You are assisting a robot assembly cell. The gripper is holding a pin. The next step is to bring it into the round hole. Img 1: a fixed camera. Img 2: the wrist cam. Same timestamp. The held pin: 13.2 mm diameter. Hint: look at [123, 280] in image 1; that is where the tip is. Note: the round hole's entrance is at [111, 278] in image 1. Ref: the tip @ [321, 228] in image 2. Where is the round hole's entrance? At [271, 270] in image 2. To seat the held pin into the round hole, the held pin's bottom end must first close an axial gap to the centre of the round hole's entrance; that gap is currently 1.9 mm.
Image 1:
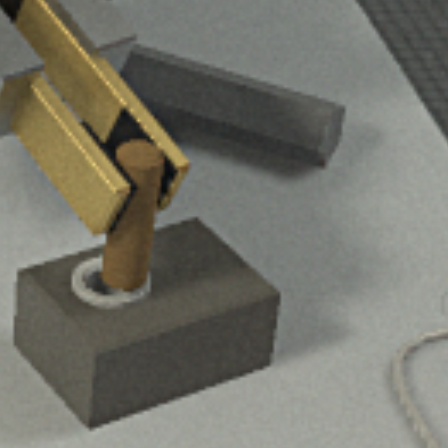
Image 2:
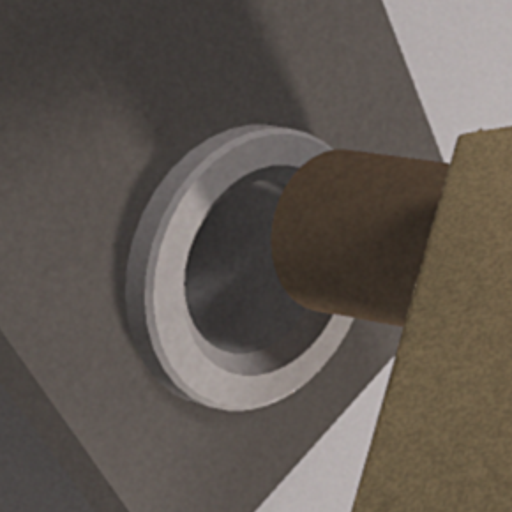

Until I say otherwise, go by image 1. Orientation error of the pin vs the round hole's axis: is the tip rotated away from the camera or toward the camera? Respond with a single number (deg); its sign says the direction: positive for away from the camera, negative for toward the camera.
0

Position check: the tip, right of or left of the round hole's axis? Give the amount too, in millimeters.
right, 3.5 mm

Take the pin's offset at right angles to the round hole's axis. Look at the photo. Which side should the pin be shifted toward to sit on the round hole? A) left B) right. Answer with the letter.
A

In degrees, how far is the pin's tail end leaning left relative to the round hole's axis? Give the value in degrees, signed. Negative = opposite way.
-2

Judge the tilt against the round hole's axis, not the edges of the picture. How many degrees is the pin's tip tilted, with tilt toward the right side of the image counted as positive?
-2°

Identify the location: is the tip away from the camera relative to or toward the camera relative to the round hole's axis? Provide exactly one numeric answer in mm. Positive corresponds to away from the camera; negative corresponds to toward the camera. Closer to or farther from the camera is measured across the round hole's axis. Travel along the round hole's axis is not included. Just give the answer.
-3.0

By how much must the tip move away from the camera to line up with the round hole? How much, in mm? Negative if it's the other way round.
+3.0

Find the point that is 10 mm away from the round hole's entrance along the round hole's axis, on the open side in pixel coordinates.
[113, 250]

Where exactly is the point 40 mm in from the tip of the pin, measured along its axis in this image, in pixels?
[139, 163]

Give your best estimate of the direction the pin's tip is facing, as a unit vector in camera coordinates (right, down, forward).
[-0.11, 0.86, 0.50]

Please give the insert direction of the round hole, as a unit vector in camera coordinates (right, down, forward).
[-0.08, 0.86, 0.51]

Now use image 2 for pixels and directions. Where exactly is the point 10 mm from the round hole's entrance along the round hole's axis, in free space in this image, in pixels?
[371, 292]

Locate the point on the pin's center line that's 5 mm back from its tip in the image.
[370, 236]

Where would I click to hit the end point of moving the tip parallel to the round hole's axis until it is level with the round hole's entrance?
[303, 224]

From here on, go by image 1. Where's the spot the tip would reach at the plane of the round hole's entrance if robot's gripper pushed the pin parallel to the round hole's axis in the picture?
[123, 285]
